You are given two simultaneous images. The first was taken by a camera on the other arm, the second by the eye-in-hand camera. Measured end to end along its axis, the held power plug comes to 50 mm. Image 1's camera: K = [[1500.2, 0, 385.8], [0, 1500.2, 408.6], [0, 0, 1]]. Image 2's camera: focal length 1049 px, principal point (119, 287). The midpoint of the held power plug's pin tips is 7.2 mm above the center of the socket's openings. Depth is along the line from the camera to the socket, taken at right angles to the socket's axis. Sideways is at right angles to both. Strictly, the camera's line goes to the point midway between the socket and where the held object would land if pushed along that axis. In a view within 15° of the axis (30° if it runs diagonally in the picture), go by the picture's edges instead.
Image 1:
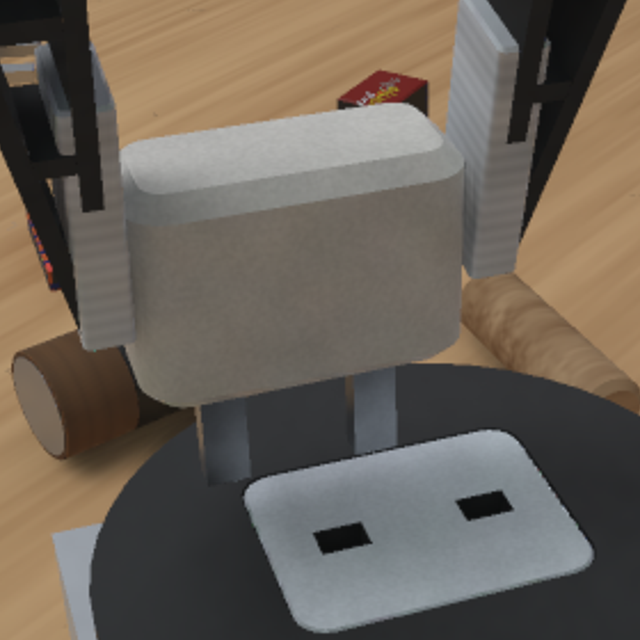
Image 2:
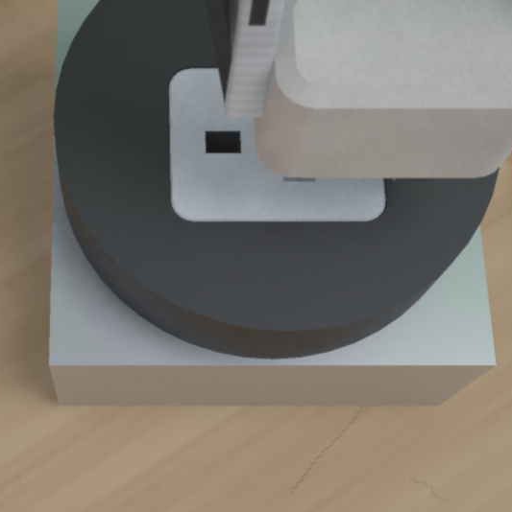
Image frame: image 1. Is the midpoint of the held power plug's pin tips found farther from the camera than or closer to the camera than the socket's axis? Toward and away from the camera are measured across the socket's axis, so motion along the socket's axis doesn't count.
Farther

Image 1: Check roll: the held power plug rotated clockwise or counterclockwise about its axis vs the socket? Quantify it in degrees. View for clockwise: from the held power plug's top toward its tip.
0°

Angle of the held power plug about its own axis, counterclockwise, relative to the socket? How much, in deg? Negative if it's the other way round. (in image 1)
0
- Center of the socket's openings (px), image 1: (414, 521)
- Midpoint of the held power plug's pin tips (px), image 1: (299, 460)
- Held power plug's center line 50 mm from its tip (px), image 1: (283, 146)
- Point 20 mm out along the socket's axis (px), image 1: (414, 409)
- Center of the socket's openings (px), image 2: (275, 142)
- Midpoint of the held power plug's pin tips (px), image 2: (352, 173)
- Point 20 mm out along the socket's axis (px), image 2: (290, 95)
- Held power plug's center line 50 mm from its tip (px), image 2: (421, 39)
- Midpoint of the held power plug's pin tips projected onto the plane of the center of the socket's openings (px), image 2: (345, 188)
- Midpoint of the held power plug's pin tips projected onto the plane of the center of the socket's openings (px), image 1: (301, 498)
